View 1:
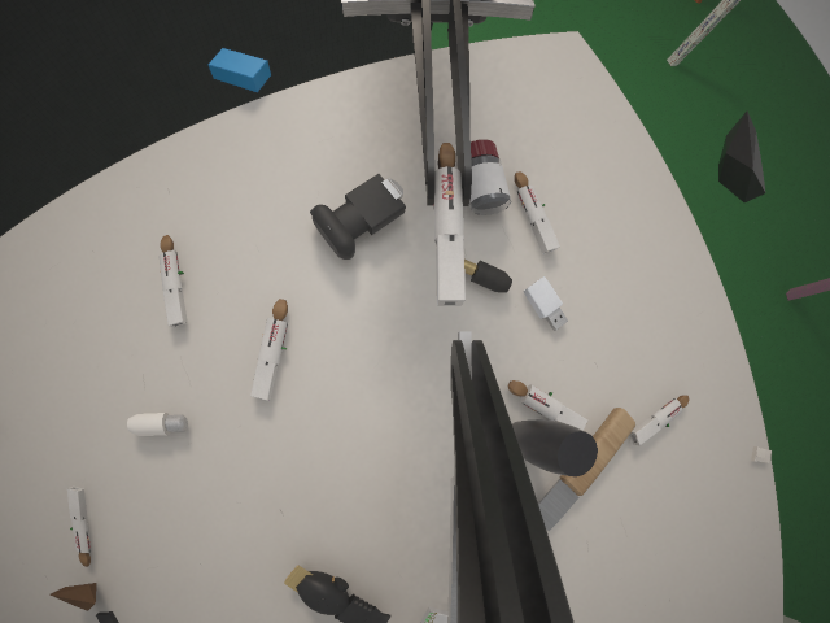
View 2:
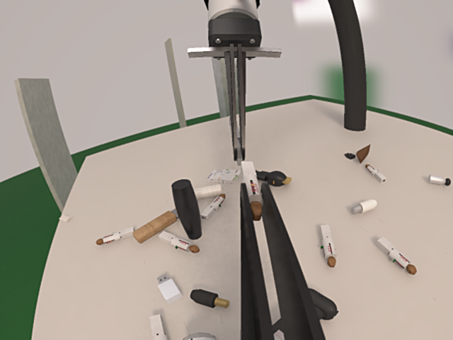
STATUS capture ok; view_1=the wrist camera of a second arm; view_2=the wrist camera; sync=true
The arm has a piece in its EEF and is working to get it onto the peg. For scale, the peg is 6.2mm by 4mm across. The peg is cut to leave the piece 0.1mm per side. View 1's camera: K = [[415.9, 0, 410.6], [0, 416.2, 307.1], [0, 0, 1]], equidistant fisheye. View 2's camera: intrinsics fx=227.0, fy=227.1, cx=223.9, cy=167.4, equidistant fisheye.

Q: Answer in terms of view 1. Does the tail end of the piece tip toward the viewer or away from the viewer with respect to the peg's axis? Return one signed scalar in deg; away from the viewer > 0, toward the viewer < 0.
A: 0.0
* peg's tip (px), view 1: [464, 332]
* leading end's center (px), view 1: [450, 303]
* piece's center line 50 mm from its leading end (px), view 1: [447, 175]
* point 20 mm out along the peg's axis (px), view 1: [463, 276]
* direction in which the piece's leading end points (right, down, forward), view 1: [0.00, 0.99, -0.16]
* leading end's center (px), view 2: [246, 168]
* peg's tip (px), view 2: [240, 162]
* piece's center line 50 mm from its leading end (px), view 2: [254, 204]
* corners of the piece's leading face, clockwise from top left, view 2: [240, 161], [252, 161], [252, 174], [240, 174]
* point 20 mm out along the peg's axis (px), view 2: [241, 173]
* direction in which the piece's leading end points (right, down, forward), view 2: [-0.01, -0.43, 0.90]
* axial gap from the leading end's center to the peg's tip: 10.4 mm
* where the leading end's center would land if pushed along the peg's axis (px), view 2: [245, 162]
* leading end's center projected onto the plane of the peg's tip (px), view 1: [451, 332]

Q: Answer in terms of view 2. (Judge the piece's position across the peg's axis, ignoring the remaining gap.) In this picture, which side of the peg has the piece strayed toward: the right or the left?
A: It has strayed toward the right.

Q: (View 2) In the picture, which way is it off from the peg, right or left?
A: right
